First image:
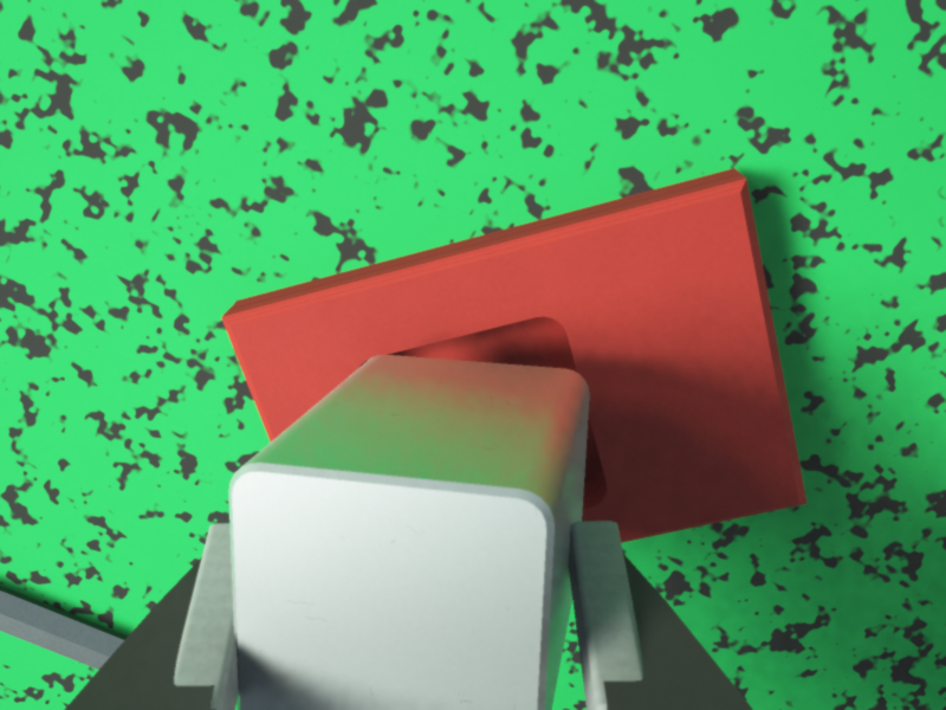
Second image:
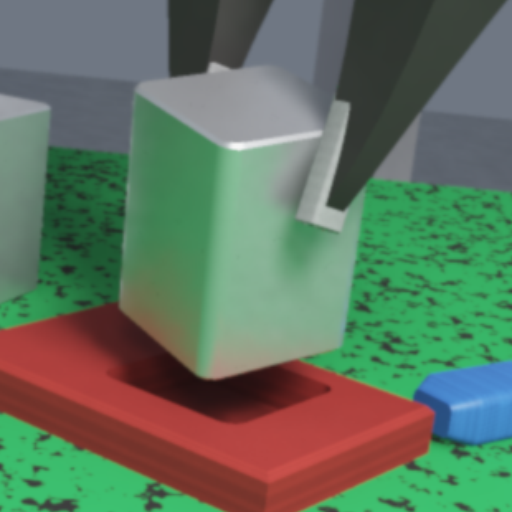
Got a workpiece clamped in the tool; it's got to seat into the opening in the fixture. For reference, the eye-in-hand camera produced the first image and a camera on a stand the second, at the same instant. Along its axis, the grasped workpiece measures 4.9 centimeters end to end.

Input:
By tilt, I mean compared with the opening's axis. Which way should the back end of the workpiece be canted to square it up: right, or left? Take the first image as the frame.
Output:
It should be canted right.
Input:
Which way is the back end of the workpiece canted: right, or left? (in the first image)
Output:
It's canted left.
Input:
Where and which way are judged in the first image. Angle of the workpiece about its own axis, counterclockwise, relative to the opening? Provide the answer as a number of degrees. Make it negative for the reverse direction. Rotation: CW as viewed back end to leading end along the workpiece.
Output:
-17
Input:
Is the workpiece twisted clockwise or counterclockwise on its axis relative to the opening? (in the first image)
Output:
clockwise
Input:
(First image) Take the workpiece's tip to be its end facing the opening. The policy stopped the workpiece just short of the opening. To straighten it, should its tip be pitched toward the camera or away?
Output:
Its tip should be pitched toward the camera.
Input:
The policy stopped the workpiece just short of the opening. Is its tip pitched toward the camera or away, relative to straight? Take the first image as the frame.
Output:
Its tip is pitched away from the camera.
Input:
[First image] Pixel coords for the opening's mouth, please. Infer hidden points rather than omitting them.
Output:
(482, 435)
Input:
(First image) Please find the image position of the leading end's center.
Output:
(471, 469)
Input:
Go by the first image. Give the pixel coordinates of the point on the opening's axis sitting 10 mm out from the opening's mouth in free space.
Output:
(479, 462)
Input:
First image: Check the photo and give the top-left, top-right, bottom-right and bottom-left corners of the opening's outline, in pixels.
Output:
(348, 364), (560, 311), (612, 503), (412, 546)
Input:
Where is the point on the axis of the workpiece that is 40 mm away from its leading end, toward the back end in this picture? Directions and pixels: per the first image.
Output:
(404, 592)
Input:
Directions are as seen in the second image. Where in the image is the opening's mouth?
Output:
(219, 380)
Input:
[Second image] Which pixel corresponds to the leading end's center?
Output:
(229, 326)
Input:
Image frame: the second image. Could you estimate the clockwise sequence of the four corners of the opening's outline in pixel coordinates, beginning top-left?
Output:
(97, 372), (207, 340), (339, 388), (233, 427)
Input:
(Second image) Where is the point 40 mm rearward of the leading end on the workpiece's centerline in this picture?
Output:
(249, 144)
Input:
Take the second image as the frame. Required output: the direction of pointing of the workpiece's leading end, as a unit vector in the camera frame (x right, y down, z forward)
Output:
[-0.08, 0.88, 0.47]
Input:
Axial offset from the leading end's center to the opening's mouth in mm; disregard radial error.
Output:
12 mm
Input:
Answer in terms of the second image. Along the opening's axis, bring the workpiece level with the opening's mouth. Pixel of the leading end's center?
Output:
(222, 382)
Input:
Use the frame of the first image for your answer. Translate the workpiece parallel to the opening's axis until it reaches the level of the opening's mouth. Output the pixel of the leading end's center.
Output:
(475, 435)
